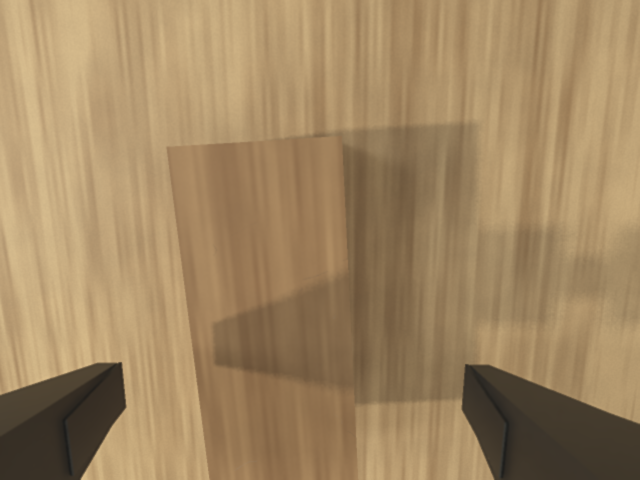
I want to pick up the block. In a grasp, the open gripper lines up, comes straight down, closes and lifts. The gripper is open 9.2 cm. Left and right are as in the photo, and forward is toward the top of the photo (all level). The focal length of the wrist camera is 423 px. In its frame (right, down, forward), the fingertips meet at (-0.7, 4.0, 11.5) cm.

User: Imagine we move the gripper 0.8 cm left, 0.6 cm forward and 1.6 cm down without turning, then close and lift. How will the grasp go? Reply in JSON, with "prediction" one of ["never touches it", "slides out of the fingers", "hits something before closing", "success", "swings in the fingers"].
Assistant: {"prediction": "never touches it"}

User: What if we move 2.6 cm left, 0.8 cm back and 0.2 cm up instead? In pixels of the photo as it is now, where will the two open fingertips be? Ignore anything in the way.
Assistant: (30, 414) and (368, 416)

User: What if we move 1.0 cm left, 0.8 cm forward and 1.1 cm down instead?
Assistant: (106, 340) and (418, 342)

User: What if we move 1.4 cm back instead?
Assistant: (129, 431) and (459, 433)

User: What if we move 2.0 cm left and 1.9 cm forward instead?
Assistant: (40, 320) and (389, 322)

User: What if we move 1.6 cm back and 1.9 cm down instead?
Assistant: (155, 398) and (440, 400)

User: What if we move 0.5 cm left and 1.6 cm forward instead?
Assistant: (101, 330) and (449, 332)
